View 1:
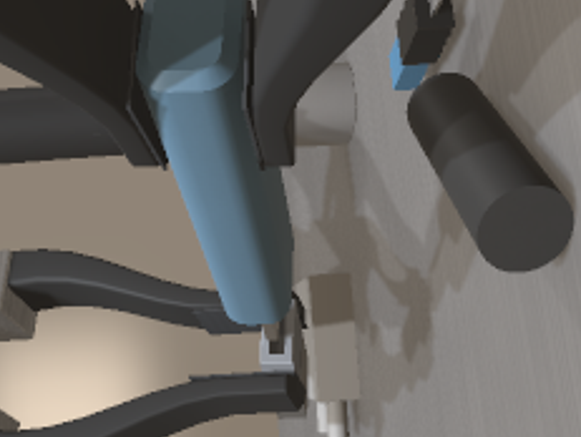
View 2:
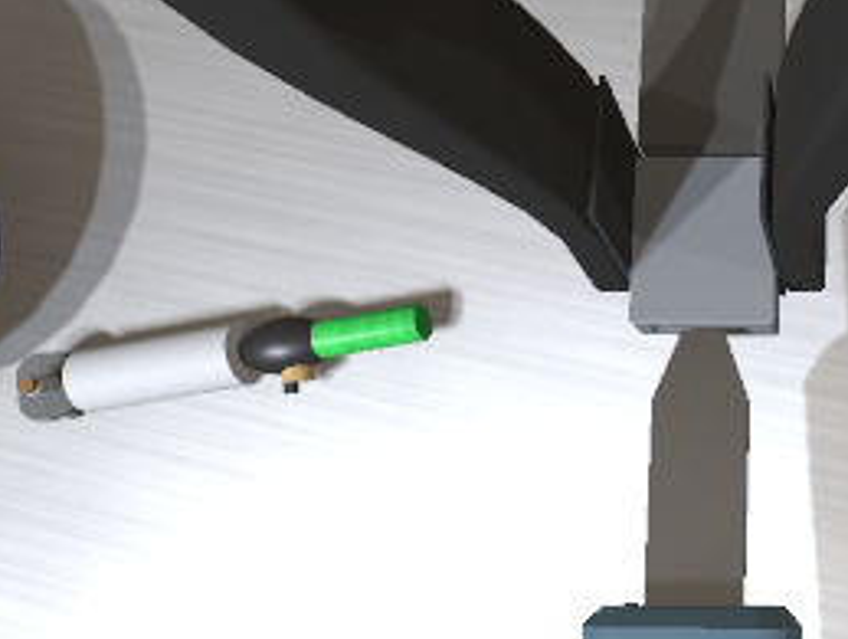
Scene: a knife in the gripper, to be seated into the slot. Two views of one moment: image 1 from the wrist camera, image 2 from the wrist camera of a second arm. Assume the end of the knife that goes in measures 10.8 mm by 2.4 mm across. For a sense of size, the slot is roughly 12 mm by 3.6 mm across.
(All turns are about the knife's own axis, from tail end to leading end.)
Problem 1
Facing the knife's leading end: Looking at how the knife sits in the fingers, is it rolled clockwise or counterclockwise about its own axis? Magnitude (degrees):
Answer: 0°
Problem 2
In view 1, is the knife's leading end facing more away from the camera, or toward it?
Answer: Away
